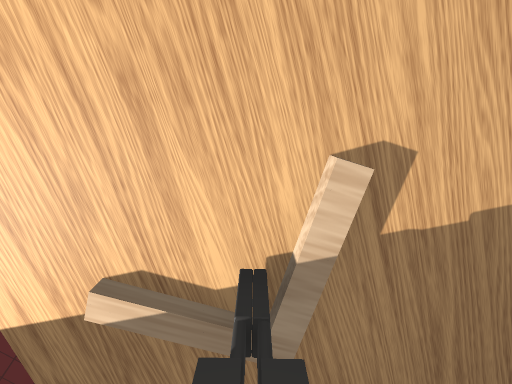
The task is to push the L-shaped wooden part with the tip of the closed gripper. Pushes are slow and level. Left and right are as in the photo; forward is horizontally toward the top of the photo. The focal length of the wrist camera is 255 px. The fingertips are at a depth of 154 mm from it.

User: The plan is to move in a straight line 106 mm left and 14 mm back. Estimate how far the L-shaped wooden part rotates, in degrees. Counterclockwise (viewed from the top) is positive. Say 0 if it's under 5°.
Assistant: 11

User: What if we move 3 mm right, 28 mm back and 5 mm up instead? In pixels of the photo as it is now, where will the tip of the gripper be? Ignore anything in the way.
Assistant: [258, 329]

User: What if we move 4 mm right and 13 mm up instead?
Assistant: [259, 299]
